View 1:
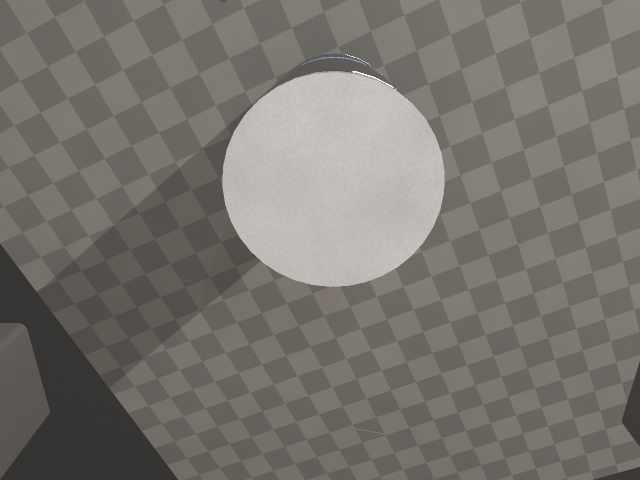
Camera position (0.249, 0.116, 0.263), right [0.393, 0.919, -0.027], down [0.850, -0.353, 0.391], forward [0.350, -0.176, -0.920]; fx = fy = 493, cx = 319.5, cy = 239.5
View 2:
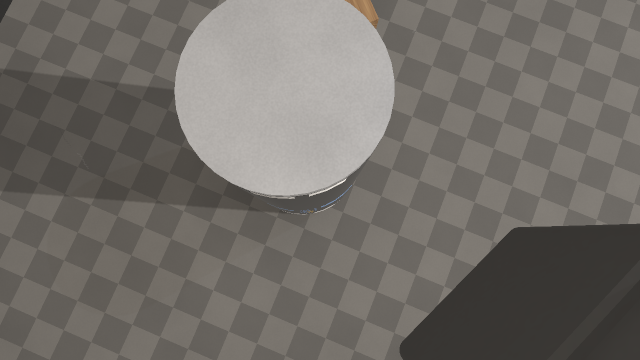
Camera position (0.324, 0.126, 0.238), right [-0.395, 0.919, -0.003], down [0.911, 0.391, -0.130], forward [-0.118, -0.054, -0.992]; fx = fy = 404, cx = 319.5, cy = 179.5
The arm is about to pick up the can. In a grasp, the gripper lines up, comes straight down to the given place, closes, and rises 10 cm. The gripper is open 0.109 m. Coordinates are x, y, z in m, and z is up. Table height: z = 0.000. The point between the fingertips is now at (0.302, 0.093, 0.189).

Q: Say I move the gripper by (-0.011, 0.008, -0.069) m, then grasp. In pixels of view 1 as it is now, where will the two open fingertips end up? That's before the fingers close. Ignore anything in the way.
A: (163, 190) and (524, 192)

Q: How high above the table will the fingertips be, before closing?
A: 0.120 m

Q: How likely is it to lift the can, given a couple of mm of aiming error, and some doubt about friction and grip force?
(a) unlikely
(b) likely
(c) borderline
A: c
